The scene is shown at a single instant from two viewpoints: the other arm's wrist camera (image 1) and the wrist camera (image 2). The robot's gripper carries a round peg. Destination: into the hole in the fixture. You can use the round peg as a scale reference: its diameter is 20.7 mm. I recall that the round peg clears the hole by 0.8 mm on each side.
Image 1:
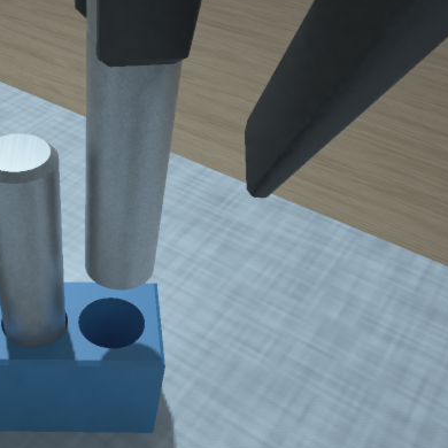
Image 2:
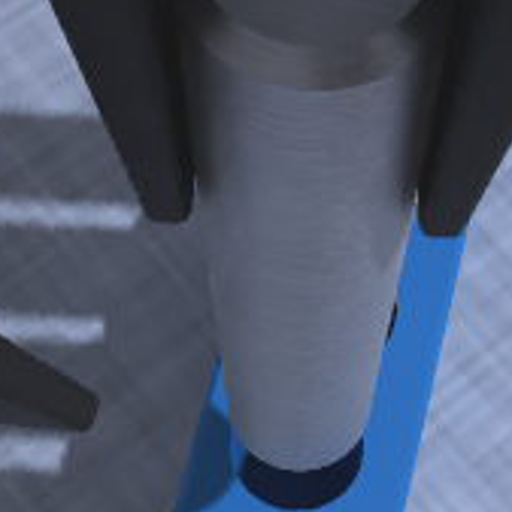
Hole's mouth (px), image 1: x=111, y=322
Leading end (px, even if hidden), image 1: x=119, y=269
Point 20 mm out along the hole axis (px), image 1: x=113, y=280
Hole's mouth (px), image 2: x=296, y=446
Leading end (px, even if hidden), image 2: x=299, y=406
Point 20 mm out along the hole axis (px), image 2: x=298, y=406
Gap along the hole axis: 24 mm
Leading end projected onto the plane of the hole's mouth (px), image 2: x=296, y=454
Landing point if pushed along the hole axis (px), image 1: x=115, y=321

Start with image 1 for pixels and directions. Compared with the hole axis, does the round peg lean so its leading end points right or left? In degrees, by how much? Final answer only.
0°

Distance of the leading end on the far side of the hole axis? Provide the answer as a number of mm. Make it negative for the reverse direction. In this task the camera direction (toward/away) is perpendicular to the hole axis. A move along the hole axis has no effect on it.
0

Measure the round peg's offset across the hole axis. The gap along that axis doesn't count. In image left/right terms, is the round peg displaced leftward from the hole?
No

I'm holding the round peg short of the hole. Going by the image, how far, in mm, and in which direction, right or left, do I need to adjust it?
1 mm, left

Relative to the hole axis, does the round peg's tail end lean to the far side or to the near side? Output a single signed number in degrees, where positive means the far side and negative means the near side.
0
